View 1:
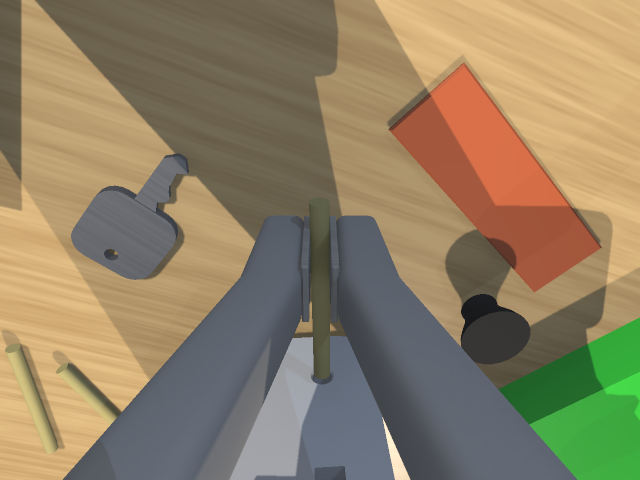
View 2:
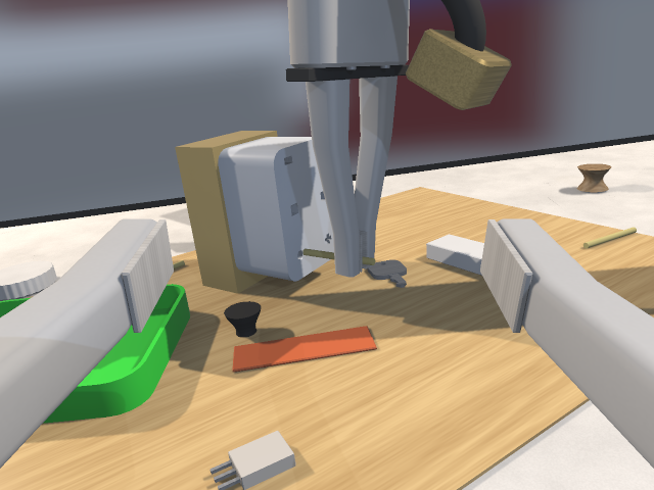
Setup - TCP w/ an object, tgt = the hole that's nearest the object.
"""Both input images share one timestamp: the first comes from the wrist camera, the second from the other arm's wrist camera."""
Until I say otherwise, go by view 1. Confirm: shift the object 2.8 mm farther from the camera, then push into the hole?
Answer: Yes. It's already straight, so go ahead.
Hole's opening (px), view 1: (322, 375)
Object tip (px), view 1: (321, 372)
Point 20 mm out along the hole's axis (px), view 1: (320, 320)
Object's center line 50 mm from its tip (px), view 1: (319, 209)
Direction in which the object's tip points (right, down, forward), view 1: [0.01, 0.86, 0.52]
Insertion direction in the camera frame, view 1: [0.02, 0.86, 0.51]
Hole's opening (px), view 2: (300, 255)
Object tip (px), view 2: (304, 251)
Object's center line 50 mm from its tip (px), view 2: (370, 261)
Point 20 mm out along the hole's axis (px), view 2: (325, 259)
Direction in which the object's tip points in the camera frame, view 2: [-0.81, -0.11, 0.57]
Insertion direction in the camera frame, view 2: [-0.82, -0.12, 0.56]
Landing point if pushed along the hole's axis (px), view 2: (300, 251)
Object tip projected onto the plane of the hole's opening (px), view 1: (322, 383)
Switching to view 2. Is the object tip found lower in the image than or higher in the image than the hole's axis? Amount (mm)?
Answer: Higher, 2.6 mm
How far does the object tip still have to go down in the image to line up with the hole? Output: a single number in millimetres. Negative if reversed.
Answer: +2.6
